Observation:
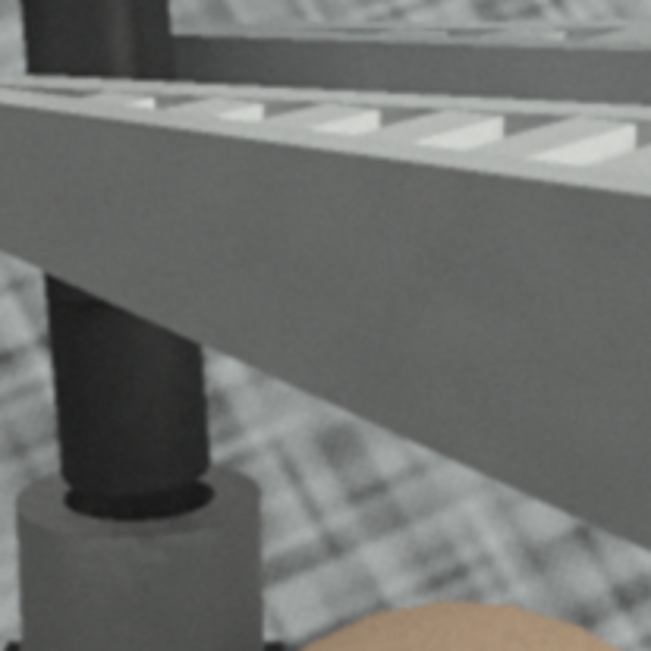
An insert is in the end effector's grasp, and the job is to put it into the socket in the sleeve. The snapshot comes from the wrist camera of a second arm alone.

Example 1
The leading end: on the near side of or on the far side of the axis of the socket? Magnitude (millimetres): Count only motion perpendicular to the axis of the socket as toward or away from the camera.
Near side, 6.9 mm

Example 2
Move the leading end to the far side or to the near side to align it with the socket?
Far side

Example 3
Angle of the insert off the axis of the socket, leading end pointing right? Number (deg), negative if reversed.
3

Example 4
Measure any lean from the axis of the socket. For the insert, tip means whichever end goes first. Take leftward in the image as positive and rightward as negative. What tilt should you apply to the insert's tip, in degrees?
3°

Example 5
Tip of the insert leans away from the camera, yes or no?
No

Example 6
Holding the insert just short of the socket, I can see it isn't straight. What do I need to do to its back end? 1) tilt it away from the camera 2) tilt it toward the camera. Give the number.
2
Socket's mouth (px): (139, 496)
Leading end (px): (136, 473)
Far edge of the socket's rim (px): (138, 472)
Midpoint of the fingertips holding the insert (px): (13, 99)
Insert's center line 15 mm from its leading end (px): (115, 217)
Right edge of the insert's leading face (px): (208, 467)
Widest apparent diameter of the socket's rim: 148 px
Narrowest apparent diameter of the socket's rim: 48 px
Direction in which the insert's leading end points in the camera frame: [0.06, 0.98, 0.19]
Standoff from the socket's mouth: 3.7 mm
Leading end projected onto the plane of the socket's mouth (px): (138, 534)
